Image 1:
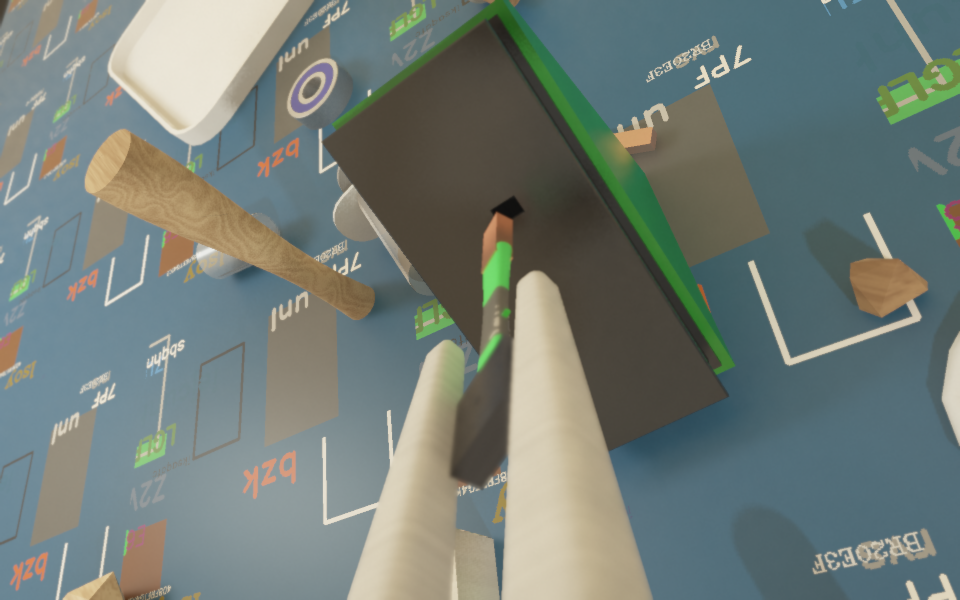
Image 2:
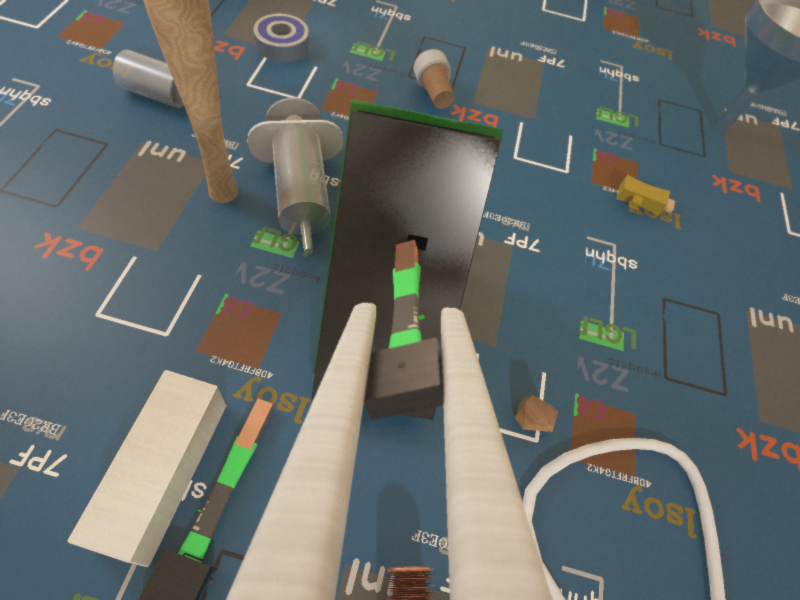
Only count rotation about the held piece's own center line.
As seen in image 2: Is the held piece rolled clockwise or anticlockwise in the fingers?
Anticlockwise
